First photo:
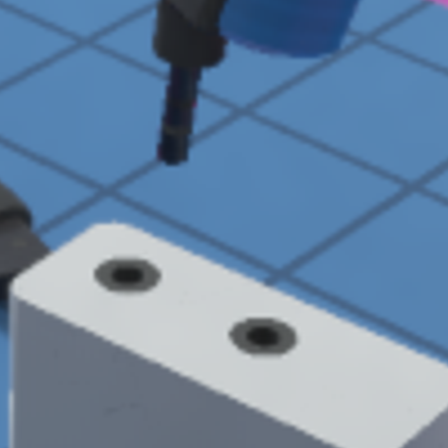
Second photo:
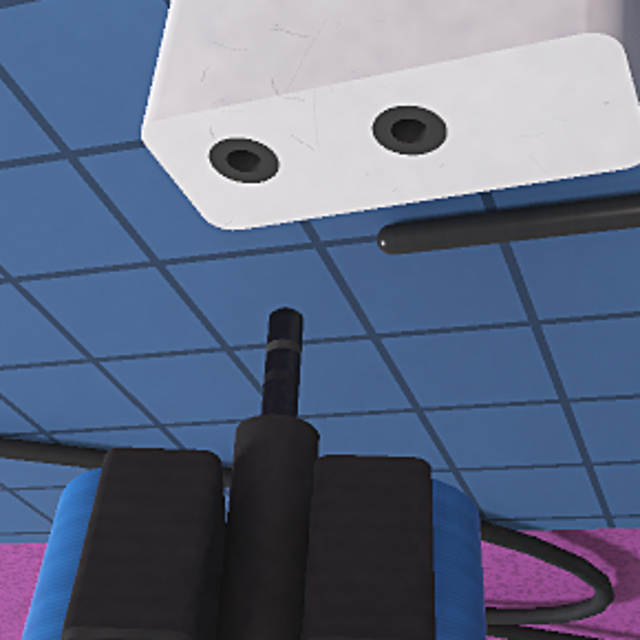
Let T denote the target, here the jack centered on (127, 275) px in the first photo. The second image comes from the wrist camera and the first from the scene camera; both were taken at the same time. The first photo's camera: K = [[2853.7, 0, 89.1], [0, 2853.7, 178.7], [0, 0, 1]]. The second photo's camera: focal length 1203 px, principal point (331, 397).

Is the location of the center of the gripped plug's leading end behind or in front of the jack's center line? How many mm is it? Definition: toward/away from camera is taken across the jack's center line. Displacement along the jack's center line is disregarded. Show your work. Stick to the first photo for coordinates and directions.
The first photo: leading end at (171, 159), jack at (127, 275)
The second photo: leading end at (286, 314), jack at (244, 161)
Let g be the gap along the axis, d the offset away from the first photo's camera, and s the offset to the right in the first photo
s ≈ 4.3 mm
In the first photo it looks 12.9 mm out along the axis: 0.83 g + 0.55 d = 12.9
In the second photo it looks 6.9 mm across the axis (right is positive): -0.93 d + 0.37 s = 6.9
Solving: g = 19.3 mm, d = -5.7 mm
Final answer: 5.7 mm in front
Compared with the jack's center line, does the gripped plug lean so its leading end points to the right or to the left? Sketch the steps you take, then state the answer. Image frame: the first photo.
Leading end at (171, 159)
10 mm back along its center line: (183, 82)
If it were straight, that would be at (175, 80)
The difference has a component of 8.4 px to the right
At about 9.28 px/mm, that's 8.4 / 9.28 = 0.9 mm
Its tail end leans asin(0.9 / 10) = 5° that way, so its leading end points to the left
Final answer: left
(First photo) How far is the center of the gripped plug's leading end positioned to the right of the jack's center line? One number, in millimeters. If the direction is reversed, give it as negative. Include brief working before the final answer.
Leading end at (171, 159), jack at (127, 275)
Gap along the axis ≈ 19.2 mm
Pushed straight in, it lands at (164, 305)
Its miss has a component of 38.1 px to the right
Scale that way ≈ 8.77 px/mm
Offset = 38.1 / 8.77 = 4.3 mm
Final answer: 4.3
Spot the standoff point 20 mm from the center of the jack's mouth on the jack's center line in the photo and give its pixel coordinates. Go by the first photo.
(133, 125)
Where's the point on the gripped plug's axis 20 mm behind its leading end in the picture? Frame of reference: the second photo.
(273, 492)
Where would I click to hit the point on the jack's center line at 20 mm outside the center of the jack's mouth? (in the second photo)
(216, 317)
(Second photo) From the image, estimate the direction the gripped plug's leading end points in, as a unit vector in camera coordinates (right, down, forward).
[0.04, -0.86, 0.51]
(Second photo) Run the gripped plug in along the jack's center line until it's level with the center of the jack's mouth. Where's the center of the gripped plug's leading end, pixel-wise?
(308, 162)
